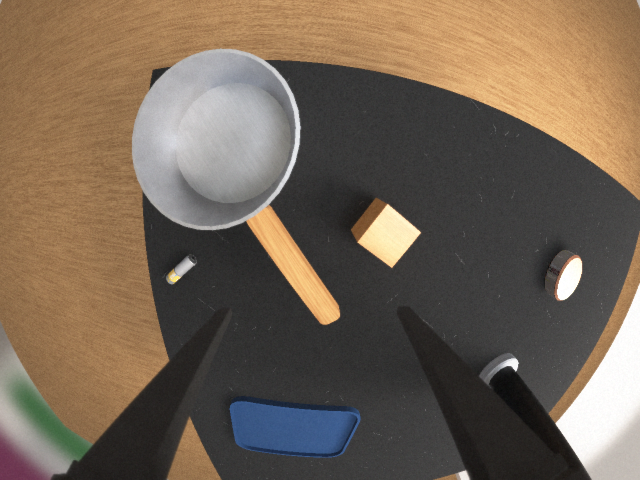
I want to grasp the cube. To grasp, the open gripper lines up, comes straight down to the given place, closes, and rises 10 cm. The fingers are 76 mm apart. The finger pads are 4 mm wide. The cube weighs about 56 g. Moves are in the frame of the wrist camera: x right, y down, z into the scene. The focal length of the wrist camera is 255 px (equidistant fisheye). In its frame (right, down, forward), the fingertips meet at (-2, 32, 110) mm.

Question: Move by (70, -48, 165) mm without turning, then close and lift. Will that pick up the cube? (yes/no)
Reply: yes

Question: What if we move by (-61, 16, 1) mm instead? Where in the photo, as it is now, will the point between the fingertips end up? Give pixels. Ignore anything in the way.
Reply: (194, 337)

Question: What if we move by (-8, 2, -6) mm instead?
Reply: (295, 321)
